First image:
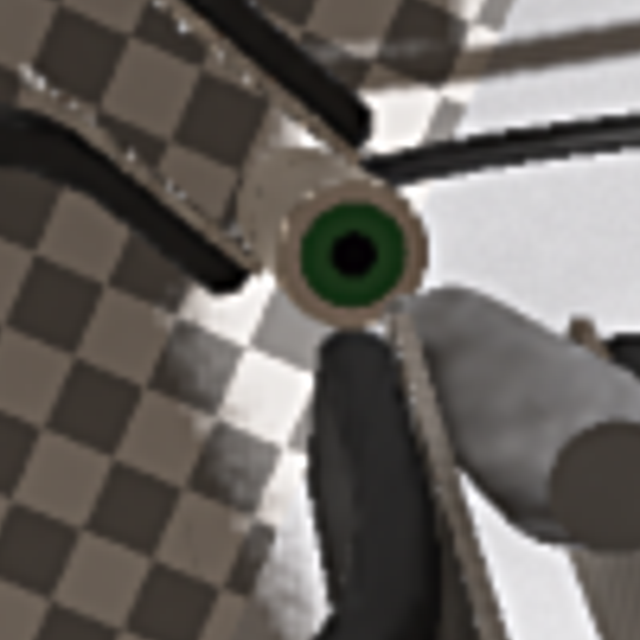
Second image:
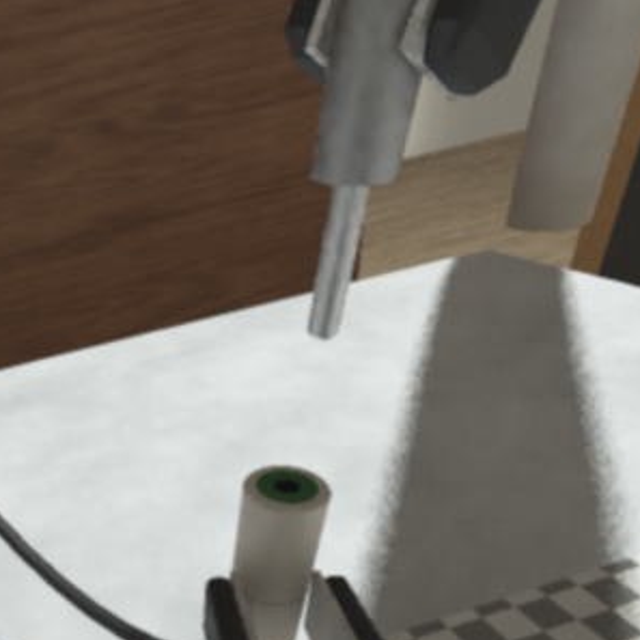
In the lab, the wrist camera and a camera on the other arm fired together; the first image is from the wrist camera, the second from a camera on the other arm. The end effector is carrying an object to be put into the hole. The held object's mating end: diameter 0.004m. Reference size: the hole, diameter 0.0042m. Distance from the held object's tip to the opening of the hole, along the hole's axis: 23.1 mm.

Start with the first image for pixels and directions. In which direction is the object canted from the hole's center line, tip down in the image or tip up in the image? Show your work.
Tip at (406, 319)
50 mm back along its center line: (584, 461)
If it were straight, that would be at (625, 518)
The difference has a component of 56.7 px up in the image
At about 20.81 px/mm, that's 56.7 / 20.81 = 2.7 mm
Its back end leans asin(2.7 / 50) = 3° that way, so its tip points down in the image
=> down

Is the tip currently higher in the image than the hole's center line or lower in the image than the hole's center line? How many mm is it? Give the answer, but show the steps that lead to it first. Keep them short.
Tip at (406, 319), hole at (353, 255)
Gap along the axis ≈ 23.1 mm
Pushed straight in, it lands at (352, 270)
Its miss has a component of 15.3 px down in the image
Scale that way ≈ 11.31 px/mm
Offset = 15.3 / 11.31 = 1.4 mm
=> lower, 1.4 mm
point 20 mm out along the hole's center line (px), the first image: (399, 294)
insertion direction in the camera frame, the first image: [-0.01, -0.16, 0.99]
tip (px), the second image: (321, 335)
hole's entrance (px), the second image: (286, 486)
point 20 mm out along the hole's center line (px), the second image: (310, 360)
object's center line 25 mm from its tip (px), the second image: (369, 96)
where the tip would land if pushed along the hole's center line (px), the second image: (292, 483)
